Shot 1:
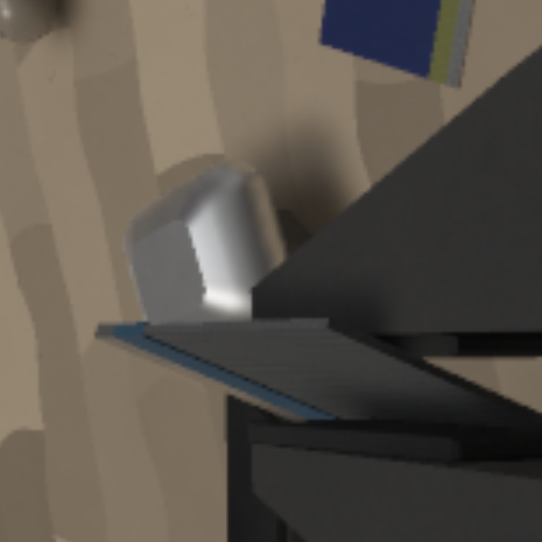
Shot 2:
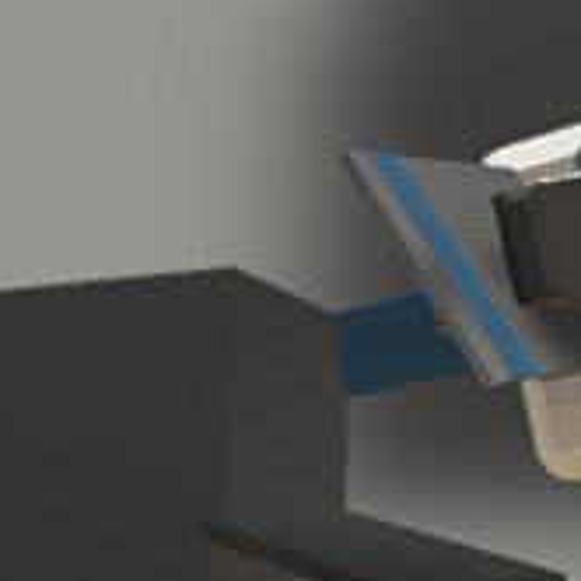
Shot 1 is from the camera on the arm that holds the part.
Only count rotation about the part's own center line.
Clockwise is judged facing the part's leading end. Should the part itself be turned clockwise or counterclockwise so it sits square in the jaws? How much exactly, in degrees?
Clockwise, 22°
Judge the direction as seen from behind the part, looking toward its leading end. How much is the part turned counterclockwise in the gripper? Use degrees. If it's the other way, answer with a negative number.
-22
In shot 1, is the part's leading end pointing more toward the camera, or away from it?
Away
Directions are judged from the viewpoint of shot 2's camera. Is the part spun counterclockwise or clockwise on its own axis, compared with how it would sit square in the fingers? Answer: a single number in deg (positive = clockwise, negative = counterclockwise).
-22
